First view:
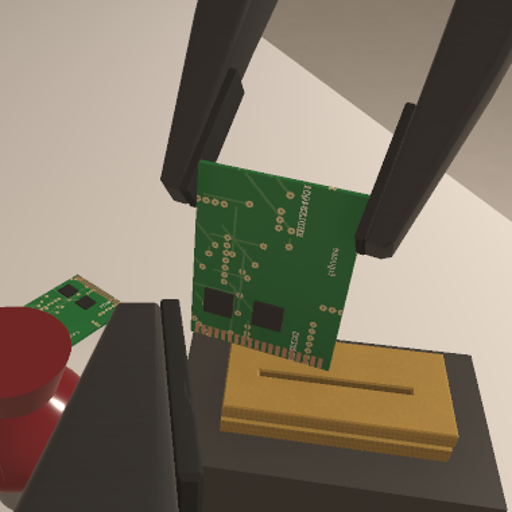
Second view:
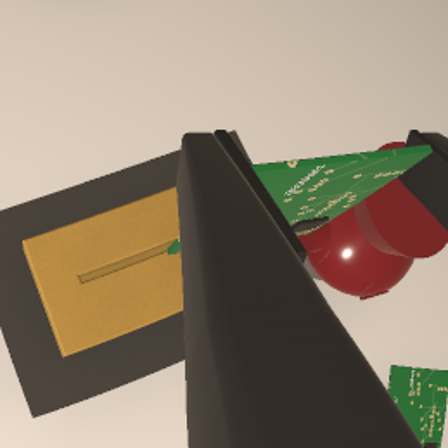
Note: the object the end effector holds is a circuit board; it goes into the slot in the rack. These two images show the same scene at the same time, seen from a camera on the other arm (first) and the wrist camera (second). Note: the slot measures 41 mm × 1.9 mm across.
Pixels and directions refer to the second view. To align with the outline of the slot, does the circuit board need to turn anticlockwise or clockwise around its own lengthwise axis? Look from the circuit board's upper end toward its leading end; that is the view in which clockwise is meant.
anticlockwise

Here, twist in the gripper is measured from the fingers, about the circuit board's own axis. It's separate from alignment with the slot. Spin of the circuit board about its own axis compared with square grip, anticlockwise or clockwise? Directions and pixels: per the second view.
anticlockwise

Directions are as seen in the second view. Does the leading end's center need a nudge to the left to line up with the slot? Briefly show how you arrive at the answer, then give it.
Leading end at (241, 241), slot at (156, 250)
Gap along the axis ≈ 2.4 mm
Pushed straight in, it lands at (238, 243)
Its miss has a component of 82.9 px to the right
Scale that way ≈ 3.67 px/mm
Offset = 82.9 / 3.67 = 22.6 mm
Final answer: yes

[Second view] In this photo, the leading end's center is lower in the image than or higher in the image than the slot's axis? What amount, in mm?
higher, 0.9 mm
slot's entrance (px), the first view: (334, 381)
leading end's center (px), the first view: (258, 349)
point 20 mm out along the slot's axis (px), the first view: (347, 327)
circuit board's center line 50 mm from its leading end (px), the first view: (279, 196)
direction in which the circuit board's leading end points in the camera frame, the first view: [0.01, 0.75, 0.67]
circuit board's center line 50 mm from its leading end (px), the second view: (336, 168)
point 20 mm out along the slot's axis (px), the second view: (174, 228)
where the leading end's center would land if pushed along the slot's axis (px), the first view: (257, 355)
